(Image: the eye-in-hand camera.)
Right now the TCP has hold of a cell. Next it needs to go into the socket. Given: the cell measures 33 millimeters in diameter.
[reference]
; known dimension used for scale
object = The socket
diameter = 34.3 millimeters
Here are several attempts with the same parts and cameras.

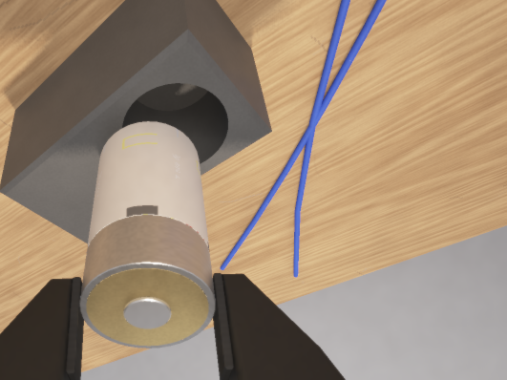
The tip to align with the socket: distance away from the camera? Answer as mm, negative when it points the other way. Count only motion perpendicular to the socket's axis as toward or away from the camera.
-8.0

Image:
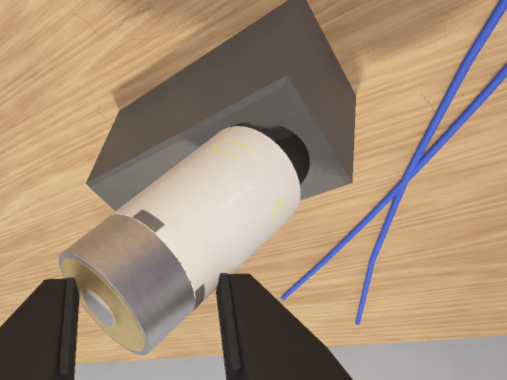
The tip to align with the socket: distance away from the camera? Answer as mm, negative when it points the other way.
11.0

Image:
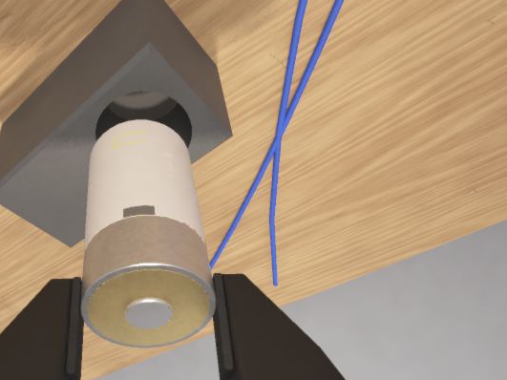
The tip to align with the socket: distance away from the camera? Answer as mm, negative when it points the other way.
1.5

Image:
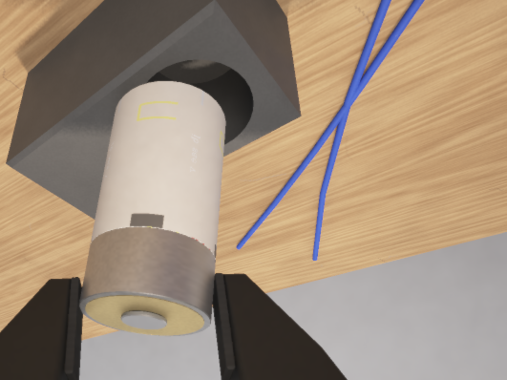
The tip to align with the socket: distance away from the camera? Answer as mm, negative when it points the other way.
-1.3

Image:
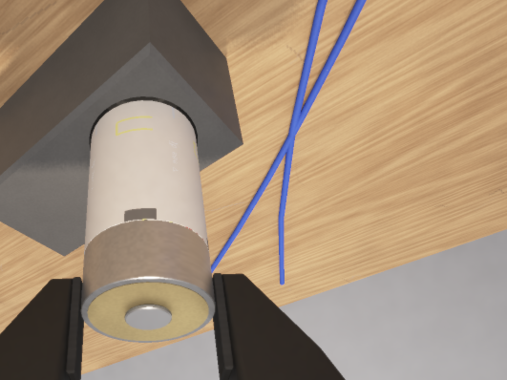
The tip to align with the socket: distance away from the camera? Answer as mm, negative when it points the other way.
0.0

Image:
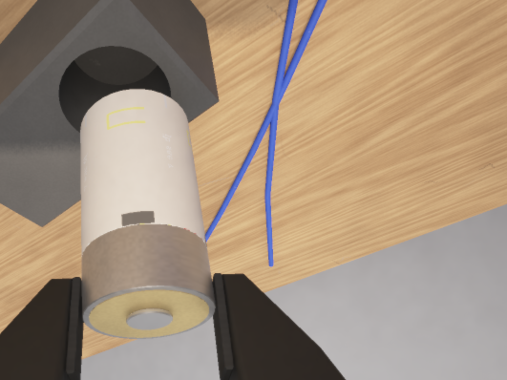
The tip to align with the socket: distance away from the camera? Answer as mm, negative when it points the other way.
-5.0

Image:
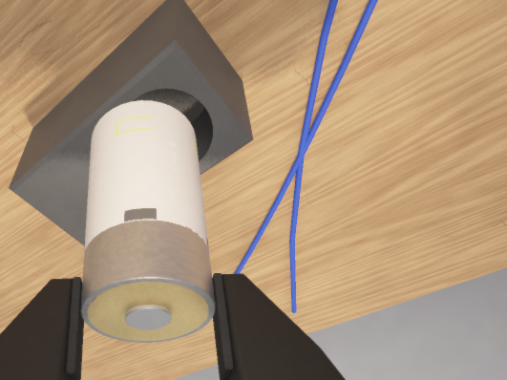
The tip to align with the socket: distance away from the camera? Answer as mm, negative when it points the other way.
9.4
